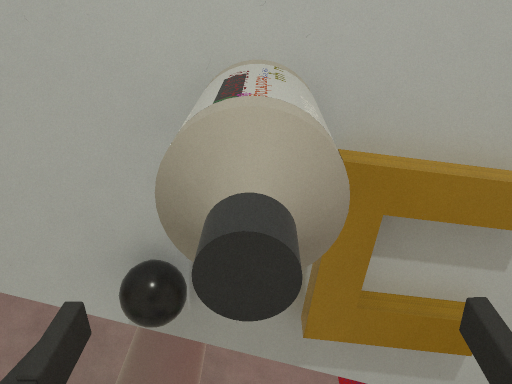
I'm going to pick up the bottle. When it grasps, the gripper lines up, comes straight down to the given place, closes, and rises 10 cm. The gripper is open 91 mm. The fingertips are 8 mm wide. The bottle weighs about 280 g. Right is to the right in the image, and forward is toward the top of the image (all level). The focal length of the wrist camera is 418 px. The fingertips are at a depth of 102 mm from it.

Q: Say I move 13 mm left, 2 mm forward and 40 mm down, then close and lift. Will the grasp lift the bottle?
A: Yes.

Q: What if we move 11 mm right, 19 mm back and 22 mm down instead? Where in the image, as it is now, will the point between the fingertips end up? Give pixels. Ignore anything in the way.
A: [307, 314]

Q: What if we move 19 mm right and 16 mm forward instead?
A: [355, 262]

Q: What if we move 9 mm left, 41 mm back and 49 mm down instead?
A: [246, 309]

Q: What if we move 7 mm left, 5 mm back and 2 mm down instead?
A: [244, 322]
